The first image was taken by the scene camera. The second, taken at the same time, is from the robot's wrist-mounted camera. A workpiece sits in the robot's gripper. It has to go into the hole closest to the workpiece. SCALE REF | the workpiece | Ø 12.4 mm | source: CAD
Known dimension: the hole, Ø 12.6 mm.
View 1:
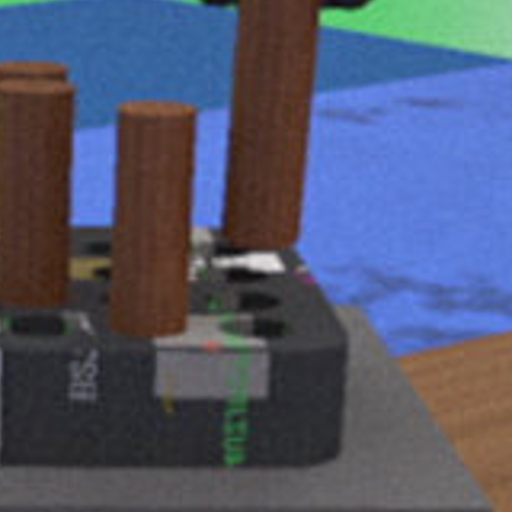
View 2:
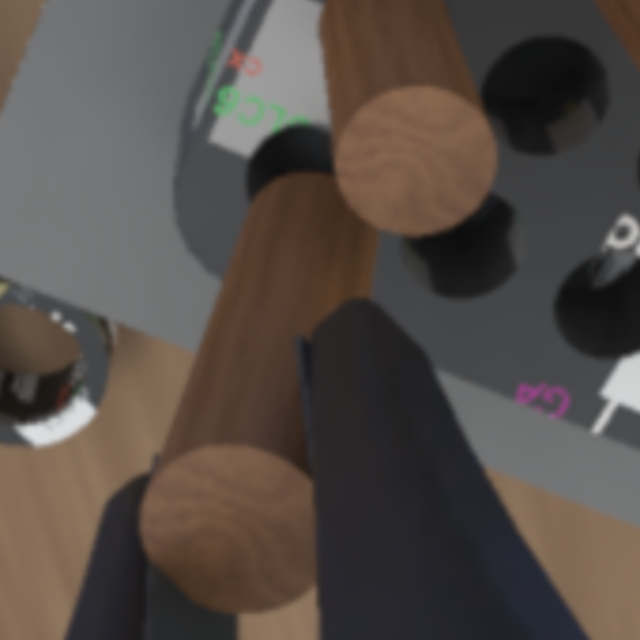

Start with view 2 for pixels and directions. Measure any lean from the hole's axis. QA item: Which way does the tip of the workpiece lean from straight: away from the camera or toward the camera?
The tip leans 3.5° away from the camera.
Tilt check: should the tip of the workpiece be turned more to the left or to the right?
left
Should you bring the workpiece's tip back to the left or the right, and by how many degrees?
The left, 7.0°
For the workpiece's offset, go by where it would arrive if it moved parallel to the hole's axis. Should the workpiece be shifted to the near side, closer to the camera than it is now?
No
